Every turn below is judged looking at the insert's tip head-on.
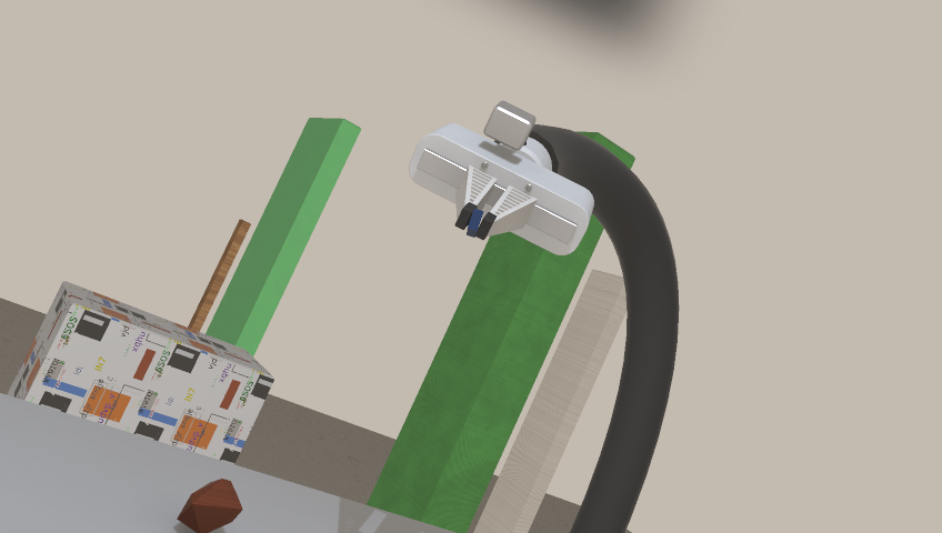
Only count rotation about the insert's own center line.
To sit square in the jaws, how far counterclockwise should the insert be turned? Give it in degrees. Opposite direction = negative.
-8
